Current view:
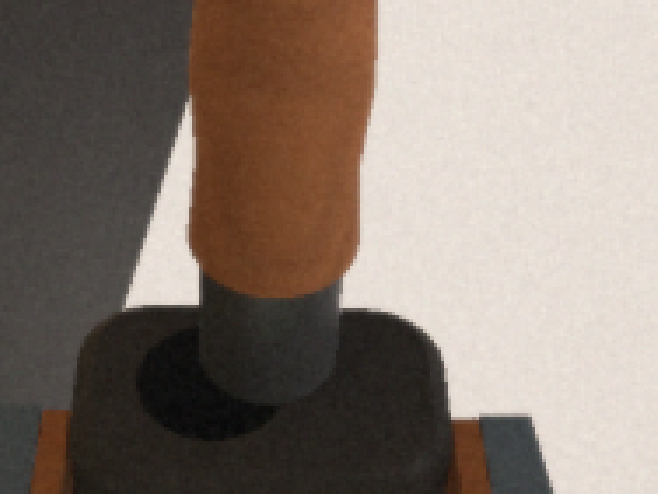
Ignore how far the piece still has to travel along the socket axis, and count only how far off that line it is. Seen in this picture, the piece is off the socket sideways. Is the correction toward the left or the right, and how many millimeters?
Toward the left, 4.6 mm
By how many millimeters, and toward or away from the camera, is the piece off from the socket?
3.1 mm away from the camera.
